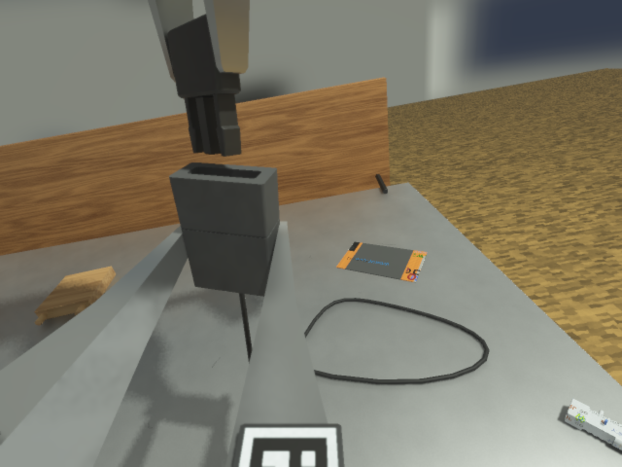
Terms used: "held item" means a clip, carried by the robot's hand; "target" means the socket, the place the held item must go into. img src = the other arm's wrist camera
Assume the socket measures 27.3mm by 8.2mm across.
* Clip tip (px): (216, 153)
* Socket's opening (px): (224, 172)
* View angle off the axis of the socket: 71°
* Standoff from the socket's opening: 5 mm
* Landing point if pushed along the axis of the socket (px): (218, 166)
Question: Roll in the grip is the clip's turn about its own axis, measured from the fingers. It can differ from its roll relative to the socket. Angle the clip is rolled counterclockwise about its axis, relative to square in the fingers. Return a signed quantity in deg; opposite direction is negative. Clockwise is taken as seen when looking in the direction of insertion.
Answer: 0
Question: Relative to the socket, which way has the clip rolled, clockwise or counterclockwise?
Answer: Clockwise
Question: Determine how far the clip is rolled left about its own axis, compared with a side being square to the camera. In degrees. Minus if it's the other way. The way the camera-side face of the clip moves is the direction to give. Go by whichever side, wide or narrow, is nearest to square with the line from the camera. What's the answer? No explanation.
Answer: -30
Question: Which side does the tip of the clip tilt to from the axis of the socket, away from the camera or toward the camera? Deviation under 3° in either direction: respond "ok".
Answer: Toward
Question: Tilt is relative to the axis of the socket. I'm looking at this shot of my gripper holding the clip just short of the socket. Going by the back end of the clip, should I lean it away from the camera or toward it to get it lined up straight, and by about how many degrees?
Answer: Toward the camera, 10°
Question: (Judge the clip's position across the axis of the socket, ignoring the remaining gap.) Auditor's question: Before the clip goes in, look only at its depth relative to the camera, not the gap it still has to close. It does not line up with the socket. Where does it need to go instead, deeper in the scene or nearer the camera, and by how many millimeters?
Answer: Nearer the camera, 7 mm
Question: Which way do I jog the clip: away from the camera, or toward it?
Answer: toward
